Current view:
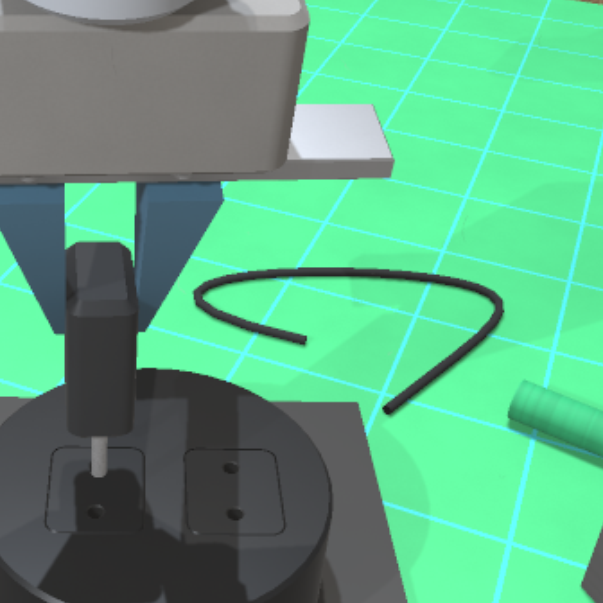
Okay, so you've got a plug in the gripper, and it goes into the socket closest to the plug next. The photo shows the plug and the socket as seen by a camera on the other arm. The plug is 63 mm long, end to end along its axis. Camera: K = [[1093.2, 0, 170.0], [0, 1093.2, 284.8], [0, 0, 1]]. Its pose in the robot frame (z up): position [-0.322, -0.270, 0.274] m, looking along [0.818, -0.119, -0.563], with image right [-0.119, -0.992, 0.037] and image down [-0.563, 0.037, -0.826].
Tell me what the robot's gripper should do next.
Roll the plug 5 deg clockwise, as seen from its rear end. Move the plug 2.6 mm toward the viewer. Then push it straight in.

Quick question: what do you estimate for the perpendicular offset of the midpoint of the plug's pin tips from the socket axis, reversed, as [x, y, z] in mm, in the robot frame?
[-2.5, 0.4, 0.0]

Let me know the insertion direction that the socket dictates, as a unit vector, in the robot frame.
[0.00, 0.00, -1.00]

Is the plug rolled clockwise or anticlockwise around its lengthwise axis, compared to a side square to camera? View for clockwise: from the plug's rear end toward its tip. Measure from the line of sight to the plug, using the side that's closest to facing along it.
Anticlockwise

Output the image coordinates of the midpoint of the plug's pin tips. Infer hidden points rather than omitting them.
(97, 451)

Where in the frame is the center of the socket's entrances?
(96, 488)

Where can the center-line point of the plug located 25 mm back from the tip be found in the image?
(98, 383)

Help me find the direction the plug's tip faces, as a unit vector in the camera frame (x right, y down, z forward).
[-0.05, 0.84, 0.55]

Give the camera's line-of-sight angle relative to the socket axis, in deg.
45

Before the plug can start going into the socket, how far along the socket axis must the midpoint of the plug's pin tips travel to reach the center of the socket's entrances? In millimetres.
12.4 mm

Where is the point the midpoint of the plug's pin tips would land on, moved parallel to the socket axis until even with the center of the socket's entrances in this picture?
(97, 482)
